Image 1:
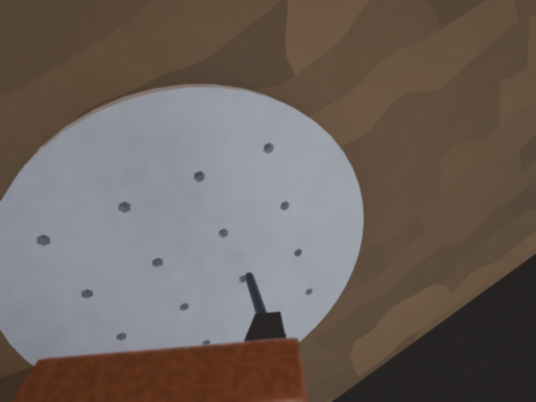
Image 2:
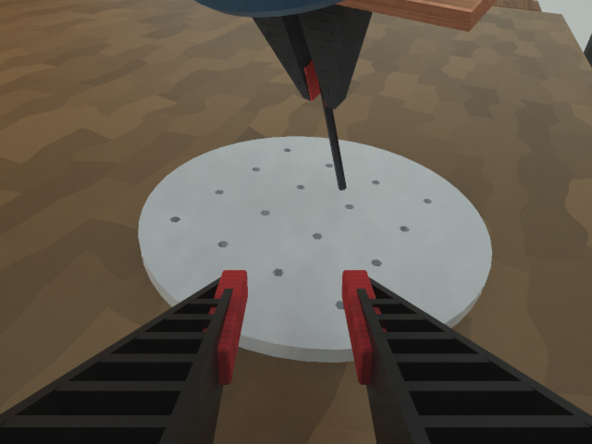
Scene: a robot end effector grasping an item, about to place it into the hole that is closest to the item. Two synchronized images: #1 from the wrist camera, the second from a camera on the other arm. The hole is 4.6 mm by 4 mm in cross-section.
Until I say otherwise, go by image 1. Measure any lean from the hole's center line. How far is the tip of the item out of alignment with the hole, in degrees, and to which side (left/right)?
4 degrees, right
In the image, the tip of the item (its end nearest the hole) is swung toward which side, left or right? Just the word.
right
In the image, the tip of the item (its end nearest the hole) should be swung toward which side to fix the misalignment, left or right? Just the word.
left
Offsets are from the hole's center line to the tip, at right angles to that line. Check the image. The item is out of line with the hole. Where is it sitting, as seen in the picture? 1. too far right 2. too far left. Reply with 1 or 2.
1
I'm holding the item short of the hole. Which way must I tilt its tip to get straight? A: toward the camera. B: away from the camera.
A
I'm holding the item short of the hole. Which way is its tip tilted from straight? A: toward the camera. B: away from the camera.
B
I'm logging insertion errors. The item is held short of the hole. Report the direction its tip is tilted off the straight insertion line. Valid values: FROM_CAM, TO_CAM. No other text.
FROM_CAM
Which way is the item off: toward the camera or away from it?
Toward the camera, 6 mm.
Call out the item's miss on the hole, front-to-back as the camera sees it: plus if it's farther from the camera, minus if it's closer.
-6 mm
